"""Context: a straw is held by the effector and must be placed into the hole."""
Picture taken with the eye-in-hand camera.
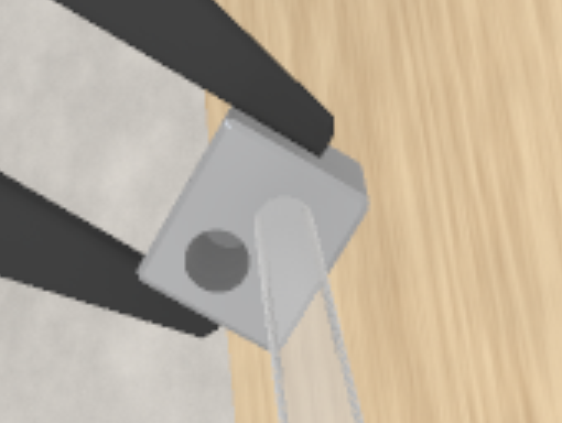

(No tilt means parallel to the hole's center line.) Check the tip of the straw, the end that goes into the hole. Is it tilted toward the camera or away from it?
Toward the camera
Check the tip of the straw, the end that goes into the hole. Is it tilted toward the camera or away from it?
Toward the camera
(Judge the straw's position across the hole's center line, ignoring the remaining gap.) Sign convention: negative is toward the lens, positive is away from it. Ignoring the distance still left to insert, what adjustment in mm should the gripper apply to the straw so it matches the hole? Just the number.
10.9
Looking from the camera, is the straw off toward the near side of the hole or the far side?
Near side
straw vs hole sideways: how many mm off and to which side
9.6 mm, right
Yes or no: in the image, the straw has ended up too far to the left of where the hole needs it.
No
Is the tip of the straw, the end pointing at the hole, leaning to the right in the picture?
No
